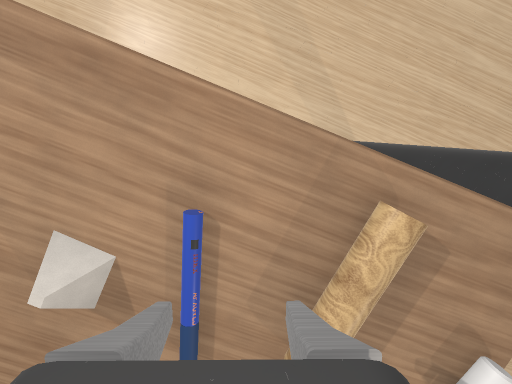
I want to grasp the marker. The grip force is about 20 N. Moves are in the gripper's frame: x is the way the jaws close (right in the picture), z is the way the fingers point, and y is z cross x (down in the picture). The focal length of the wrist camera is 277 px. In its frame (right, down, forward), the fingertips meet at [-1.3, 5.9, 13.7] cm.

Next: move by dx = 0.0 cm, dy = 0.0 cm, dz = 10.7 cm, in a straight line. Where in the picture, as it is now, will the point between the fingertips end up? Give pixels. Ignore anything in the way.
[239, 234]

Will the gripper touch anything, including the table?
Yes.

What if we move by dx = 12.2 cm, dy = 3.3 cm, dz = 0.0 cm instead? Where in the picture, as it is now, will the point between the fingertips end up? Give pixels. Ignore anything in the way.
[464, 366]
